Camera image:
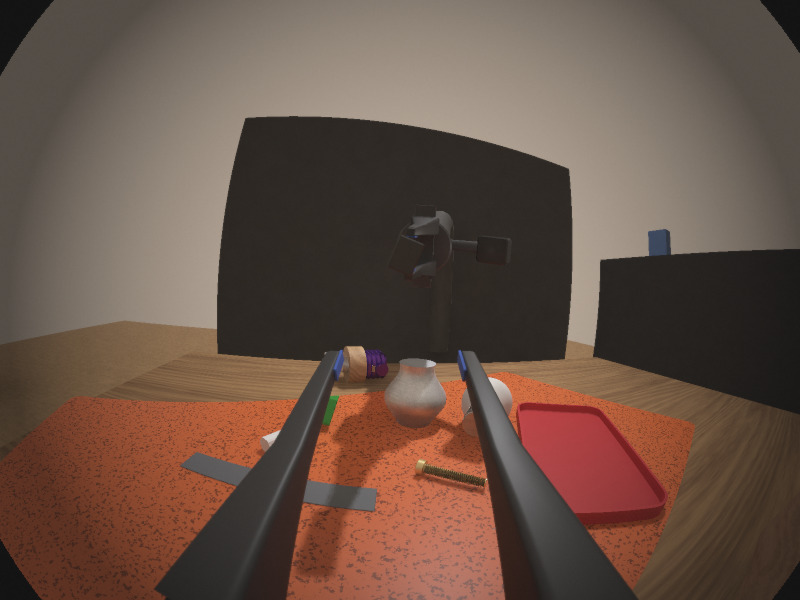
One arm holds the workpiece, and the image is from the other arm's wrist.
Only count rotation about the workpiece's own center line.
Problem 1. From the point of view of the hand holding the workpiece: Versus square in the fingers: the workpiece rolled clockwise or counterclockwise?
Counterclockwise
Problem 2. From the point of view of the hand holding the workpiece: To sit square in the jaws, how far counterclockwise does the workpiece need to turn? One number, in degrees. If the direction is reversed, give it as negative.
-20
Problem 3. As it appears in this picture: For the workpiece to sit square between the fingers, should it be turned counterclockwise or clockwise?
Counterclockwise
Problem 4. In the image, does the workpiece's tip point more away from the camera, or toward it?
Toward
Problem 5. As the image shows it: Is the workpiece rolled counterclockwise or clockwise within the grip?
Clockwise
